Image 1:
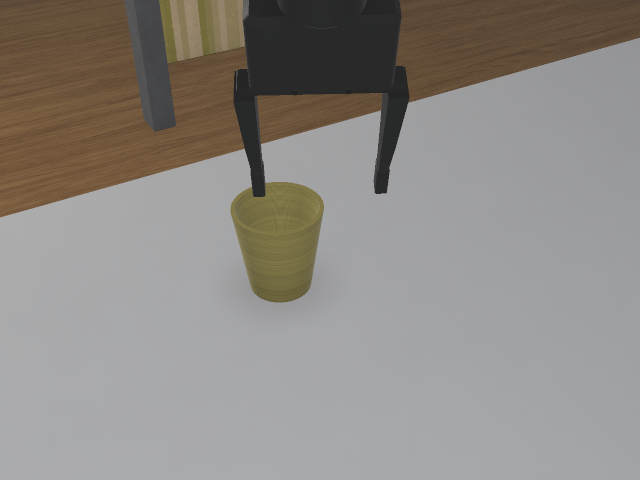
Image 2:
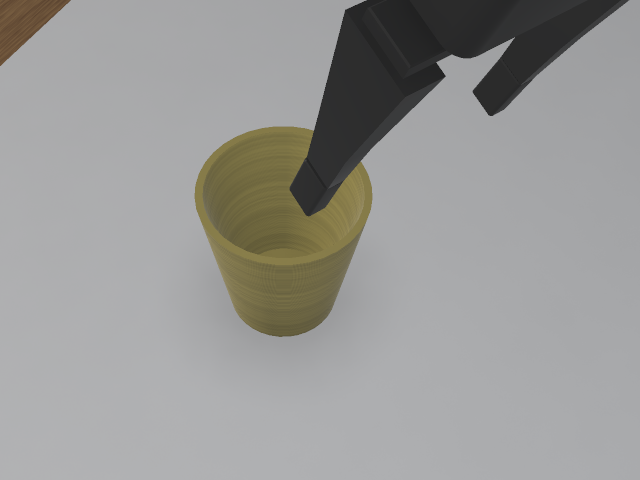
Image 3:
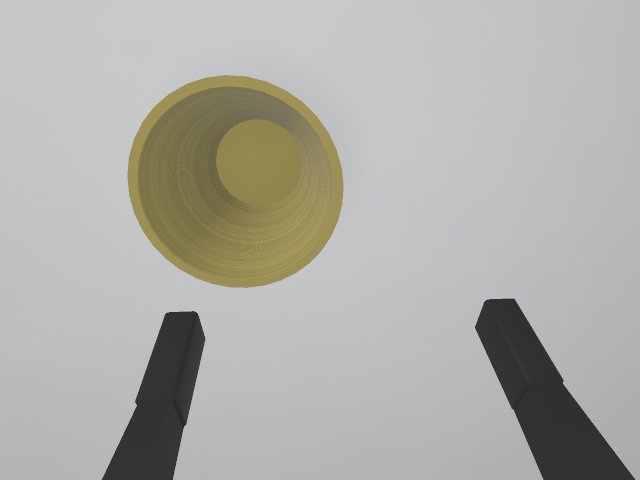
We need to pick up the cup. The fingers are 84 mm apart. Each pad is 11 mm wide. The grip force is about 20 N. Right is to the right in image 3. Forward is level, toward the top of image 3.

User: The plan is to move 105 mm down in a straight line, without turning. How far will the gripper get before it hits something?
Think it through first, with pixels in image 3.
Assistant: Path of the gripper's tip: (342, 319) to (323, 224)
Height above the table: 121 mm to 16 mm
After 37 mm, a finger hits the cup at (226, 285).
Answer: About 37 mm
